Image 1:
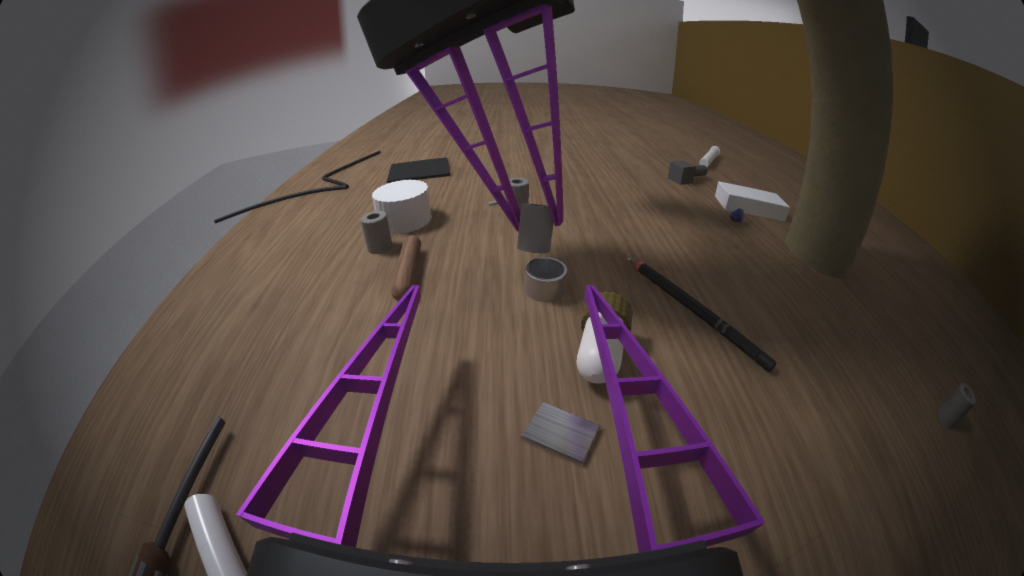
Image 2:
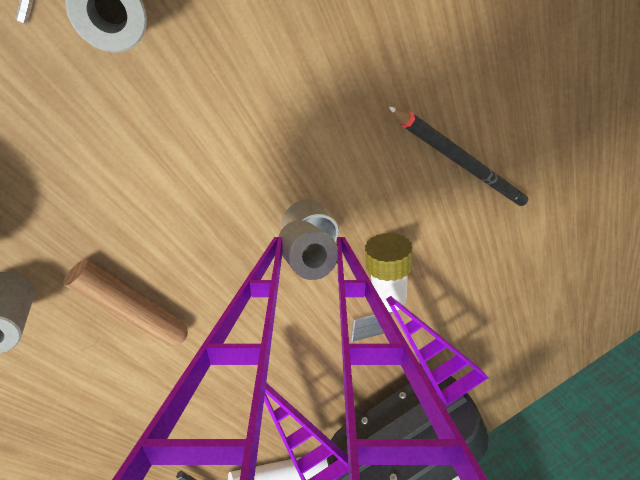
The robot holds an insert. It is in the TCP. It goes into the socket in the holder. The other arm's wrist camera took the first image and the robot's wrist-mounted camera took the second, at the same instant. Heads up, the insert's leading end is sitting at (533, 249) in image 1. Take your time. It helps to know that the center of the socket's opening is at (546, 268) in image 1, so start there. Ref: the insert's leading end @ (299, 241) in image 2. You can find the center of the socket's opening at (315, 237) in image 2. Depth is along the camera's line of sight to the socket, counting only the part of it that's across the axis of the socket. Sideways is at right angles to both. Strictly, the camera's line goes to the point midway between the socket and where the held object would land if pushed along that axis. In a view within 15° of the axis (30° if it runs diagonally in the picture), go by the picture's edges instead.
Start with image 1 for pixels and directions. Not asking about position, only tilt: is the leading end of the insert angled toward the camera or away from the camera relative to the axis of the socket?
toward
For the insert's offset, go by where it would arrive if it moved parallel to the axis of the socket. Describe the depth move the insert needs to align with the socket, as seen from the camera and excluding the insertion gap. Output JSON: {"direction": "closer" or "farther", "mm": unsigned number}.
{"direction": "closer", "mm": 8.1}
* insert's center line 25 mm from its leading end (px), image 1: (538, 208)
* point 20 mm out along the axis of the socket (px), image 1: (548, 239)
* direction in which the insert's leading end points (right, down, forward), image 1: [-0.10, 0.95, 0.29]
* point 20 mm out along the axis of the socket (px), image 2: (331, 260)
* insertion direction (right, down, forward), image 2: [-0.36, -0.52, 0.78]
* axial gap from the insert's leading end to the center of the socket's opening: 7.6 mm
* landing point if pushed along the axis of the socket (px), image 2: (294, 233)
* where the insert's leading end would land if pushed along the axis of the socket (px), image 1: (533, 260)
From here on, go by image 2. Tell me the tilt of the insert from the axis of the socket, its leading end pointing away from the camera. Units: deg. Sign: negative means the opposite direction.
21
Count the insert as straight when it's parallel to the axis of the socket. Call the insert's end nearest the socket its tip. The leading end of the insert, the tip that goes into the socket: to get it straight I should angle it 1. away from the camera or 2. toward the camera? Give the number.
2
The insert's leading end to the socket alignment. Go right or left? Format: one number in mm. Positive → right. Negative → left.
7.6
